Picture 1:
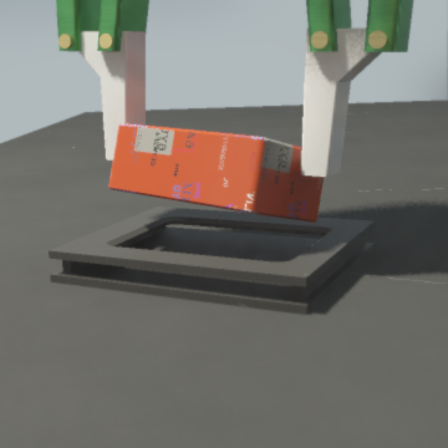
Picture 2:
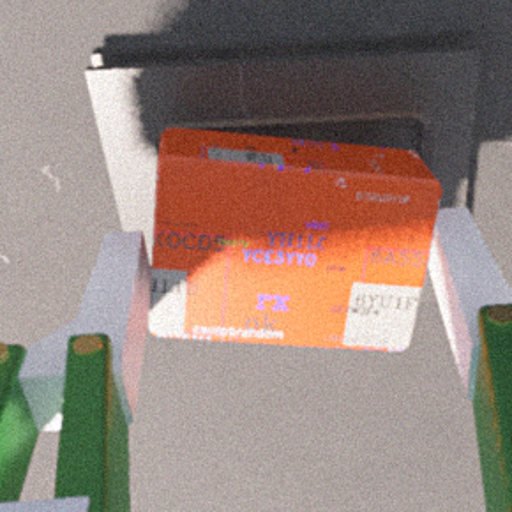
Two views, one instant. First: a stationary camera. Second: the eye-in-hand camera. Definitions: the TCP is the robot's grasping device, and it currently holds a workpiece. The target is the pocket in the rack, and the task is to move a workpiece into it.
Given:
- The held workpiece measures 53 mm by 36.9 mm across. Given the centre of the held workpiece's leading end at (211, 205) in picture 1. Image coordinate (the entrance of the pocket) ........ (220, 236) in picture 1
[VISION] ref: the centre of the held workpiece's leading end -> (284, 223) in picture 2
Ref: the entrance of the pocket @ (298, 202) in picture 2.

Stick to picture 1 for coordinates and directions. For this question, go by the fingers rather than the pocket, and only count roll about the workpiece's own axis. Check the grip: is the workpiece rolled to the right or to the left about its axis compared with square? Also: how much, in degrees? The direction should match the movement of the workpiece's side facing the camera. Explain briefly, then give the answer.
Across its leading end, its midline runs from (145, 194) to (286, 218)
Square in the fingers, that would run from (136, 193) to (293, 219)
So it's rolled about 11° to the left
Final answer: 11° left

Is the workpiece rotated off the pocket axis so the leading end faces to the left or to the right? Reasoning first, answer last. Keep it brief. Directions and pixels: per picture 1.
Leading end at (211, 205)
20 mm back along its center line: (221, 139)
If it were straight, that would be at (208, 139)
The difference has a component of 13.0 px to the right
At about 3.4 px/mm, that's 13.0 / 3.4 = 3.8 mm
Its back end leans asin(3.8 / 20) = 11° that way, so its leading end points to the left
Final answer: Left

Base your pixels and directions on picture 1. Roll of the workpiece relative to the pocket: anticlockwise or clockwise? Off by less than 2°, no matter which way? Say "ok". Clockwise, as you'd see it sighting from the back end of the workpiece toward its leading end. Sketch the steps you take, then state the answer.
Across its leading end, its midline runs from (145, 194) to (286, 218)
Matched to the pocket, that would run from (136, 193) to (293, 219)
So it's rolled about 11° clockwise
Final answer: Clockwise

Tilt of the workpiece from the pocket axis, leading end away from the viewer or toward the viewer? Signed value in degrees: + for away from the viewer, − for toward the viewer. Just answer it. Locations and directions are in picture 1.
-11

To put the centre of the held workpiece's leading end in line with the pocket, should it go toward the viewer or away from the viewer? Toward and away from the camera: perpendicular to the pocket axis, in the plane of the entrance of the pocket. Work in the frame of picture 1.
Toward

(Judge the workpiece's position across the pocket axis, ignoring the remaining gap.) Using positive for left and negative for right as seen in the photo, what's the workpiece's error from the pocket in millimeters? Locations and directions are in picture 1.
+2.4 mm
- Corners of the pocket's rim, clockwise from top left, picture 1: (109, 244), (169, 217), (328, 228), (284, 260)
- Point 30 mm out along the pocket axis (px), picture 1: (216, 135)
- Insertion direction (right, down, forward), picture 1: [0.05, 0.98, 0.18]
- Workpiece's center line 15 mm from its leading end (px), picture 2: (290, 251)
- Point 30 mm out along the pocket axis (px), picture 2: (300, 290)
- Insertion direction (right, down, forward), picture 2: [-0.02, -0.68, 0.74]
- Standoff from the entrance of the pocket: 8.9 mm
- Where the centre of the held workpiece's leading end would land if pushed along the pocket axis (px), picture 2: (283, 199)
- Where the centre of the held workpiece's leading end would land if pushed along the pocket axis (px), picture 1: (212, 234)

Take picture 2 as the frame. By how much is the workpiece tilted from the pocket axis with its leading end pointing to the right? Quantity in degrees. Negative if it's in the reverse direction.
-5

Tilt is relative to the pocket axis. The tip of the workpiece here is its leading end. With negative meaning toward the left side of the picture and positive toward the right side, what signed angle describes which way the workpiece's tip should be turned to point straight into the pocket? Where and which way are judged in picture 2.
+5°
